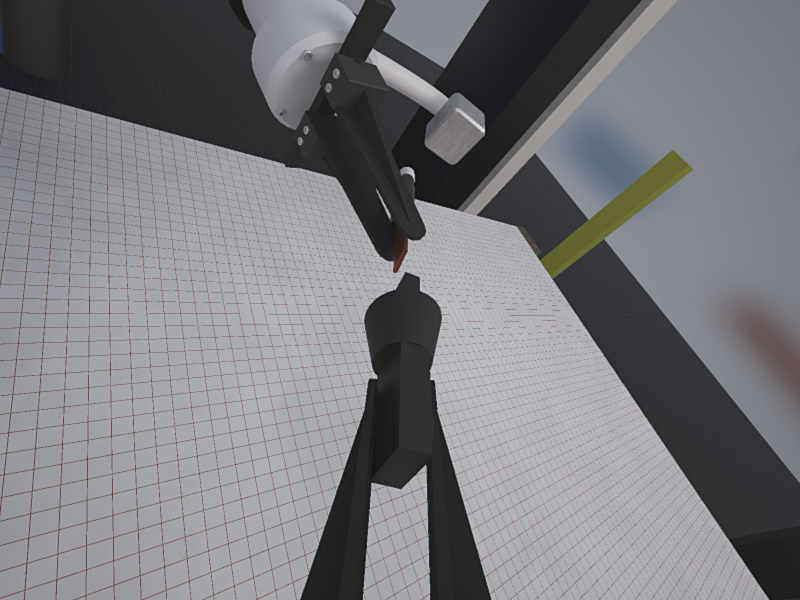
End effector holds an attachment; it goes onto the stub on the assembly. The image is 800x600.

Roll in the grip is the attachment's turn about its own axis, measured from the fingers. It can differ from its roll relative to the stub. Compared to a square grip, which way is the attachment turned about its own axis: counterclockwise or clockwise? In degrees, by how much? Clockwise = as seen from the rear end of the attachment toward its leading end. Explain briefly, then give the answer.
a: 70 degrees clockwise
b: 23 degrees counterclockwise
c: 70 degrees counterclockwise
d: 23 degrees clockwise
Across its leading end, its midline runs from (396, 287) to (410, 293)
Square in the fingers, that would run from (395, 290) to (411, 290)
So it's rolled about 23° clockwise
Final answer: d
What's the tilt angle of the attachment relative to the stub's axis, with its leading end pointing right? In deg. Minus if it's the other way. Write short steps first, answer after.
Leading end at (403, 290)
50 mm back along its center line: (401, 394)
If it were straight, that would be at (401, 392)
The difference has a component of 0.6 px right
At about 3.39 px/mm, that's 0.6 / 3.39 = 0.2 mm
Its rear end leans asin(0.2 / 50) = 0° that way
Final answer: 0
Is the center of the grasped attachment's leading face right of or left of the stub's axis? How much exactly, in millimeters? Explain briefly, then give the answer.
Leading end at (403, 290), stub at (400, 261)
Gap along the axis ≈ 21.1 mm
Pushed straight on, it lands at (404, 261)
Its miss has a component of 3.8 px right
Scale that way ≈ 2.28 px/mm
Offset = 3.8 / 2.28 = 1.7 mm
Final answer: 1.7 mm right
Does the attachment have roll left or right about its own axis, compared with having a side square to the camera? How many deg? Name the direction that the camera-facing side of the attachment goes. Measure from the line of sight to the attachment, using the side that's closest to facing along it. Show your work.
Across its leading end, its midline runs from (396, 287) to (410, 293)
Square to the camera, that would run from (395, 290) to (411, 290)
So it's rolled about 24° right
Final answer: 24 degrees right
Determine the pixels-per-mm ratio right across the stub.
2.3
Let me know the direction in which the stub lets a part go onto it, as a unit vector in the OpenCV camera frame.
[0.02, -0.62, 0.78]
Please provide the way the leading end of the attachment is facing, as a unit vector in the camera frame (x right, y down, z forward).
[0.02, -0.63, 0.77]
